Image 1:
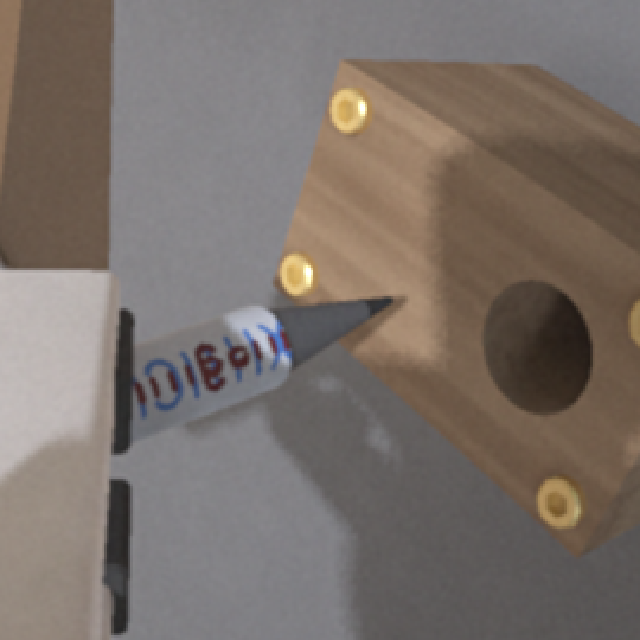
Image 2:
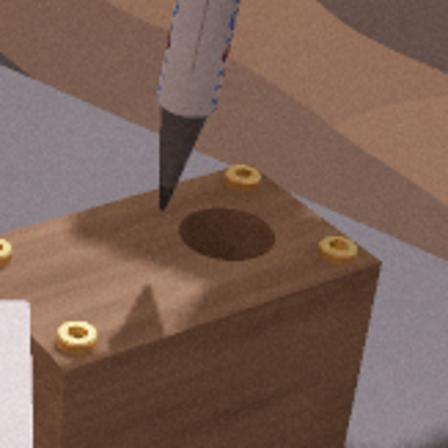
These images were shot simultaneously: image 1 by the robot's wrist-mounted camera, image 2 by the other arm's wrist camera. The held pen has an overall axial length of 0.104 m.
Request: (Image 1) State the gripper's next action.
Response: Tilt the held pen's tail end 6° up in the image and 2° towards the camera, pivoting on its leading end. Move the held pen 10.2 mm down in the image and 12.5 mm towards the camera. Then slide it straight in.
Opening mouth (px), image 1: (535, 348)
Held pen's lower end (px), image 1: (390, 299)
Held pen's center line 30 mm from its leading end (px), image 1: (206, 367)
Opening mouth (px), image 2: (226, 233)
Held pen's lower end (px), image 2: (162, 209)
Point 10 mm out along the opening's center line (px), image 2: (232, 186)
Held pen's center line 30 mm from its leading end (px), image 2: (195, 56)
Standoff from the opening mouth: 10.8 mm
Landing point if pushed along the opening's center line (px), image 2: (157, 261)
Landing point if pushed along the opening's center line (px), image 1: (444, 288)
